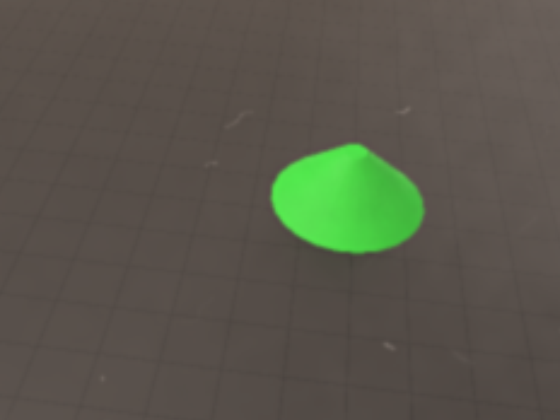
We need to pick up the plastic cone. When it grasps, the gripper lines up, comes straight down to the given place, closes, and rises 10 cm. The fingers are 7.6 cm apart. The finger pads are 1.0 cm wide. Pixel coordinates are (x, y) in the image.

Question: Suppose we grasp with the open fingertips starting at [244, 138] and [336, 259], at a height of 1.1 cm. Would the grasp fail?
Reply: Yes
